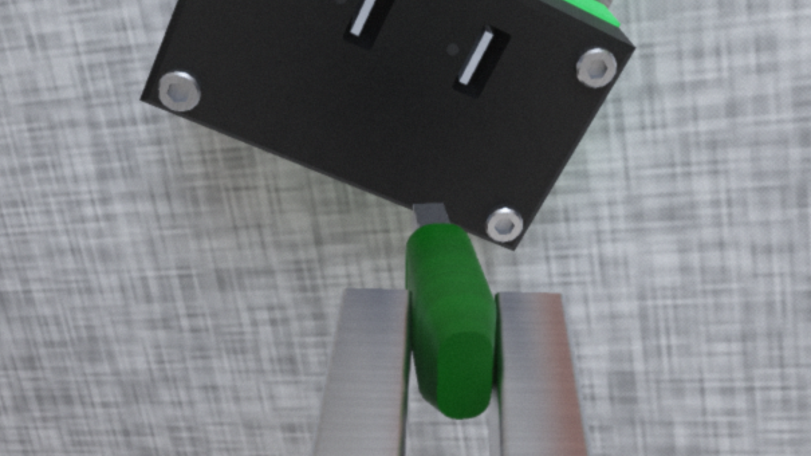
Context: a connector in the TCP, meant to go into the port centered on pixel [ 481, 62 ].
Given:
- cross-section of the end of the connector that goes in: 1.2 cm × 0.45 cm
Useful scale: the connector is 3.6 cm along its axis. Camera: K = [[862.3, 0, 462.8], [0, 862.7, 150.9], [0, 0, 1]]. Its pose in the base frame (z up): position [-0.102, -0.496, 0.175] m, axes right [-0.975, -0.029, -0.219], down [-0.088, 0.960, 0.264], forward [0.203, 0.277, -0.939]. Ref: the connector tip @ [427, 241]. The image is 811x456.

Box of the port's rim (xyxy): [450, 22, 512, 100]
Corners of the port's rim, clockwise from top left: [485, 22], [512, 35], [477, 100], [450, 88]
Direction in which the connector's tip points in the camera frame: [-0.15, -0.30, 0.94]
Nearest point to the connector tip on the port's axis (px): [500, 124]
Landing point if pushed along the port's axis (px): [420, 162]
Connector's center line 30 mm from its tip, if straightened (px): [438, 375]

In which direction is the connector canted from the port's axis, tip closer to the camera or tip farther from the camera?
Farther

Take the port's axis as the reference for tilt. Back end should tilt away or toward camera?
away

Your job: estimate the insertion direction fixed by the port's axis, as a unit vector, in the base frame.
[0.30, -0.15, -0.94]

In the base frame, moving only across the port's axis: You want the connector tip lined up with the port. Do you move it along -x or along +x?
-x

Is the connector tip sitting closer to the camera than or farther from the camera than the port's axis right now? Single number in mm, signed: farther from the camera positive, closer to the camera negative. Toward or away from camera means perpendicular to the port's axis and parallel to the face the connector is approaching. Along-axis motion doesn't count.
16.2

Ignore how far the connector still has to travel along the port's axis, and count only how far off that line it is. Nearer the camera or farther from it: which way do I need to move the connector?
Nearer the camera.

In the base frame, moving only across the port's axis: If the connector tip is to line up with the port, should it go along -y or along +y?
-y

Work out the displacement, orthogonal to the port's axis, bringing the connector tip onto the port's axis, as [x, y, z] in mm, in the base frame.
[-10.0, -18.3, -0.4]

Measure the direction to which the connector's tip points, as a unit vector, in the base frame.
[0.36, -0.02, -0.93]

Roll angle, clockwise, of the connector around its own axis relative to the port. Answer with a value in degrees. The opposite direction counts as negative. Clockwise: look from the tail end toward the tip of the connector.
-25

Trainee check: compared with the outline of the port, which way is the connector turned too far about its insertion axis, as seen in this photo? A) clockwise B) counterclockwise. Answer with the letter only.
B

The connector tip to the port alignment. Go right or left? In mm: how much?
Right, 13.1 mm

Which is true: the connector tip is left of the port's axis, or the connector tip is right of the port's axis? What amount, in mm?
Left, 13.1 mm

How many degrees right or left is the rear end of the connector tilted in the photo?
5° right.

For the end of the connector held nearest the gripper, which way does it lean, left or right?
right
